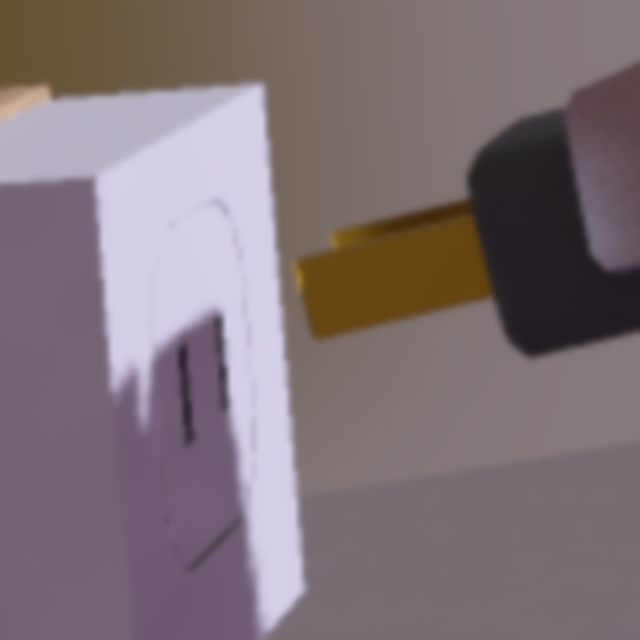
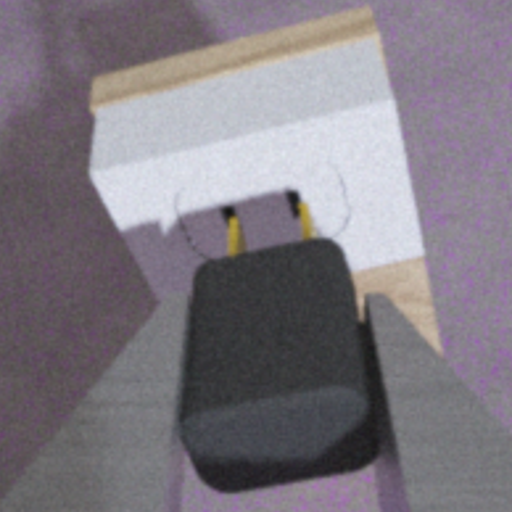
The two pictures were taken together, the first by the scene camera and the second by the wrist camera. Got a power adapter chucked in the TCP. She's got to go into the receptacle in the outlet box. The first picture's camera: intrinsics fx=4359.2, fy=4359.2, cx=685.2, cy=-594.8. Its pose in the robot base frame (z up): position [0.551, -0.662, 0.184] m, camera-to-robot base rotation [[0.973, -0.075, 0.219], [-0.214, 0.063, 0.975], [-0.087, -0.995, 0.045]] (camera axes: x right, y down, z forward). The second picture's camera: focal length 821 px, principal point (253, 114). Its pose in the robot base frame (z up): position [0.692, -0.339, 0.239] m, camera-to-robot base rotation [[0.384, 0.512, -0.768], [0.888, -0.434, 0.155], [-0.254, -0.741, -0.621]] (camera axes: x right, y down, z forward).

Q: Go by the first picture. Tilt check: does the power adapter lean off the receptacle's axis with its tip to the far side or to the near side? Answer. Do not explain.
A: far side

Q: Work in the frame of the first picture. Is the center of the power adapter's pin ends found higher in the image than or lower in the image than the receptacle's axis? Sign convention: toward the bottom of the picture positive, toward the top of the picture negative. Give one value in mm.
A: -6.5

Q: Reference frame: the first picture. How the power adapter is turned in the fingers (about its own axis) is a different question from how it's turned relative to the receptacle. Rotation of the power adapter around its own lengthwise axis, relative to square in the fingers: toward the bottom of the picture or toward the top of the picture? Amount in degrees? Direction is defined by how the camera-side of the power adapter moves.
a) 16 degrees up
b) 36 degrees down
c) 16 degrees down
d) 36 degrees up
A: c

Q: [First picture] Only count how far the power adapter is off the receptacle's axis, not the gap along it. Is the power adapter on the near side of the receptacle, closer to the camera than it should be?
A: No

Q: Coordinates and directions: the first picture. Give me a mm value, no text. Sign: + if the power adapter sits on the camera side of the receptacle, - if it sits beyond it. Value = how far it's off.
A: -1.5

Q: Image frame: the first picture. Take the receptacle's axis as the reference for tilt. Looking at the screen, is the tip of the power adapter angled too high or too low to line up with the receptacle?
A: Too low

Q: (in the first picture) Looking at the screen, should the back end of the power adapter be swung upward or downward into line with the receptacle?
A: downward

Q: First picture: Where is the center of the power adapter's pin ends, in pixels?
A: (322, 285)

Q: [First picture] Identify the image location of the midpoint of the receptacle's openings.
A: (204, 379)

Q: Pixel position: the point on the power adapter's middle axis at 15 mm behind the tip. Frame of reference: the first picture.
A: (506, 240)

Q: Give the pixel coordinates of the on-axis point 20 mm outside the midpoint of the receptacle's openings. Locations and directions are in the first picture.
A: (459, 361)

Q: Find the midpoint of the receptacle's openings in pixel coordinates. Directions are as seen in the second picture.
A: (263, 211)

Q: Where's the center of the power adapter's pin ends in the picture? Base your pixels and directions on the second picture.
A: (273, 222)

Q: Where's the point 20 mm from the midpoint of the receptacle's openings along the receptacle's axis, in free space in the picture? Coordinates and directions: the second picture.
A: (272, 295)

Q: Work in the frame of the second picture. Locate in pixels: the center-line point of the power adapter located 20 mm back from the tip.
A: (275, 302)

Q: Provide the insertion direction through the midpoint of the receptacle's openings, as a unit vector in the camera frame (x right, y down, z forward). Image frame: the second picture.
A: [-0.07, -0.63, 0.78]

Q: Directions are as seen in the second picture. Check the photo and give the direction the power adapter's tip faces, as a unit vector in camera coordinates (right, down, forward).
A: [0.00, -0.50, 0.87]

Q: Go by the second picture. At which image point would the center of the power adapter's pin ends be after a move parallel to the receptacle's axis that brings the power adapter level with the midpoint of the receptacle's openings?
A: (268, 186)

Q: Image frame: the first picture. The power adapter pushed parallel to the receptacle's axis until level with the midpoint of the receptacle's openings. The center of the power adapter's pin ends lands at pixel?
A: (205, 293)

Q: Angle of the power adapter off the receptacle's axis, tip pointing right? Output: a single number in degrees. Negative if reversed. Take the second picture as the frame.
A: 3

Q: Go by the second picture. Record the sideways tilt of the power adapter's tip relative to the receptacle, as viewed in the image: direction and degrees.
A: Right, 3°
